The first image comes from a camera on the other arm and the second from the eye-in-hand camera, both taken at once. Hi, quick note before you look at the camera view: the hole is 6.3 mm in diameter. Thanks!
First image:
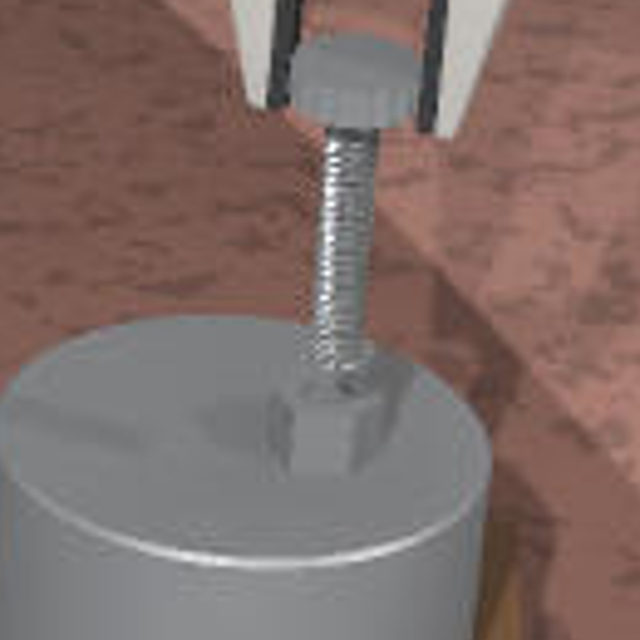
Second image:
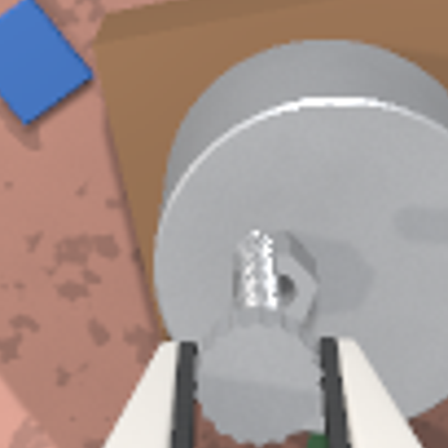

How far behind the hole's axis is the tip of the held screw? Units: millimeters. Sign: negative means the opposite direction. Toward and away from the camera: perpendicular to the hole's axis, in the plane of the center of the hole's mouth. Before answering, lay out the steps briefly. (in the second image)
The second image: tip at (256, 252), hole at (275, 291)
The first image: tip at (334, 356), hole at (327, 390)
Let g be the gap along the axis, d the offset away from the second image's camera, and s the offset to the right in the second image
s ≈ -2.6 mm
In the second image it looks -5.5 mm out along the axis: 0.51 g + 0.86 d + 0.01 s = -5.5
In the first image it looks 3.8 mm out along the axis: 0.89 g + 0.46 d + 0.08 s = 3.8
Solving: g = 11.2 mm, d = -13.0 mm
=> -13.0

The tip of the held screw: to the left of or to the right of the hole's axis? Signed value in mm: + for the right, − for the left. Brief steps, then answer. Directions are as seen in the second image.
Tip at (256, 252), hole at (275, 291)
Gap along the axis ≈ 11.2 mm
Pushed straight in, it lands at (255, 215)
Its miss has a component of 16.9 px to the left
Scale that way ≈ 6.48 px/mm
Offset = 16.9 / 6.48 = 2.6 mm
=> -2.6

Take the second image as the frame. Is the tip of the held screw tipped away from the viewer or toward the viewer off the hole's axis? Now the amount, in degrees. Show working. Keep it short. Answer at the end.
If it were straight, the held screw would be seen about 29° from end-on
It's seen about 23° from end-on
Its rear end leans 29 - 23 = 6° toward the viewer, so its tip points away from the viewer
=> away, 6°
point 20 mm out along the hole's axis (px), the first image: (343, 234)
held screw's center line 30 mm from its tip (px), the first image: (354, 115)
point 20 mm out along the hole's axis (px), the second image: (279, 369)
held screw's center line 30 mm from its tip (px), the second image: (258, 356)
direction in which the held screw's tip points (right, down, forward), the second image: [0.02, -0.12, 0.99]
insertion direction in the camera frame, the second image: [0.02, -0.22, 0.98]
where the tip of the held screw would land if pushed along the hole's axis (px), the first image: (326, 446)
